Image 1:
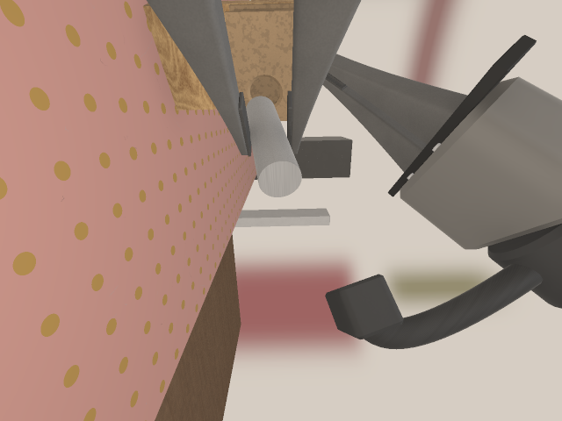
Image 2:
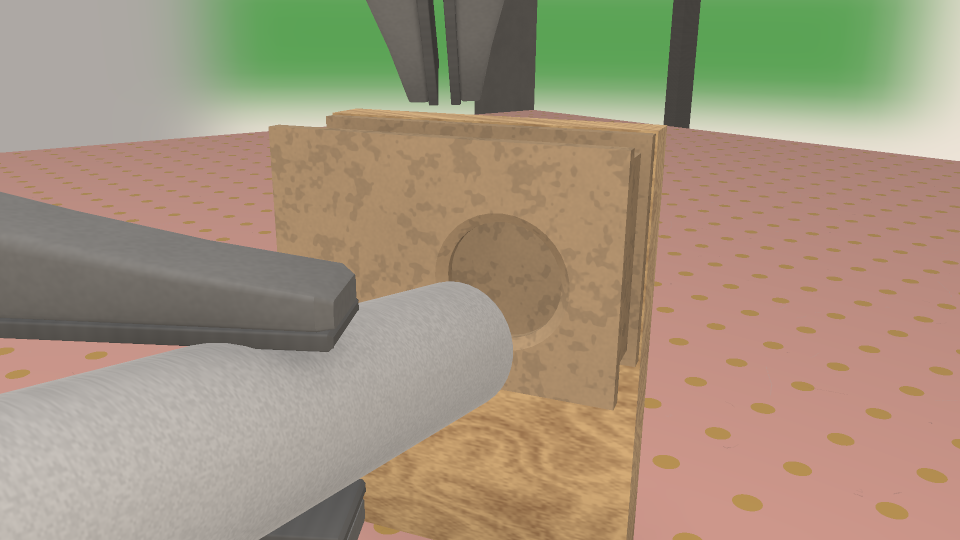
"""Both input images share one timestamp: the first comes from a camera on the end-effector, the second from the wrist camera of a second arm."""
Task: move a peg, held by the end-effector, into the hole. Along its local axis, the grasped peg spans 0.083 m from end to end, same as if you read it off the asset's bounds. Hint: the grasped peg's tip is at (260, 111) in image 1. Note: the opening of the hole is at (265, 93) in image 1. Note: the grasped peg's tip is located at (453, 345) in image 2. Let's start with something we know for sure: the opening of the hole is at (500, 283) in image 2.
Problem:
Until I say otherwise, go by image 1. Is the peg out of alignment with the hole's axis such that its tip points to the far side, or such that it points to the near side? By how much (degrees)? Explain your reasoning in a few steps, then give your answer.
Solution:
Tip at (260, 111)
50 mm back along its center line: (270, 146)
If it were straight, that would be at (257, 153)
The difference has a component of 7.6 px to the near side
At about 1.5 px/mm, that's 7.6 / 1.5 = 5.1 mm
Its back end leans asin(5.1 / 50) = 6° that way, so its tip points to the far side
So: 6° to the far side
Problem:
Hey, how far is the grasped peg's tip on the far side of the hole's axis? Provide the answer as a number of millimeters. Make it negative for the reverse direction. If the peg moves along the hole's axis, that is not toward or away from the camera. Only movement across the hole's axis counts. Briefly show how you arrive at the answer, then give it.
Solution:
Image 1: tip at (260, 111), hole at (265, 93)
Image 2: tip at (453, 345), hole at (500, 283)
Let g be the gap along the axis, d the offset away from image 1's camera, and s the offset to the right in image 1
s ≈ -2.3 mm
In image 1 it looks 11.6 mm out along the axis: 0.4 g + 0.92 d + 0.01 s = 11.6
In image 2 it looks 12.0 mm out along the axis: 0.45 g - 0.55 d - 0.7 s = 12.0
Solving: g = 25.2 mm, d = 1.7 mm
So: 1.7
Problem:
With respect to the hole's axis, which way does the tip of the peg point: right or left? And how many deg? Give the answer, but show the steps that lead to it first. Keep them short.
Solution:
Tip at (260, 111)
50 mm back along its center line: (270, 146)
If it were straight, that would be at (257, 153)
The difference has a component of 12.9 px right
At about 1.78 px/mm, that's 12.9 / 1.78 = 7.2 mm
Its back end leans asin(7.2 / 50) = 8° that way, so its tip points left
So: 8° left
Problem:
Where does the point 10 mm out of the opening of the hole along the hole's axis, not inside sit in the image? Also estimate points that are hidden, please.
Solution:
(264, 99)
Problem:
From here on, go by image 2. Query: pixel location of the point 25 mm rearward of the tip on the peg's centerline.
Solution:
(364, 382)
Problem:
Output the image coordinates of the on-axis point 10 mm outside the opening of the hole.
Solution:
(480, 299)
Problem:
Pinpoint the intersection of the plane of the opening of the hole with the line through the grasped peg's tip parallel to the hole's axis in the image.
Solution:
(507, 297)
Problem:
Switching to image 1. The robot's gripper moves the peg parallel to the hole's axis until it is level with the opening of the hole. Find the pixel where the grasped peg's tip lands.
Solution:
(261, 95)
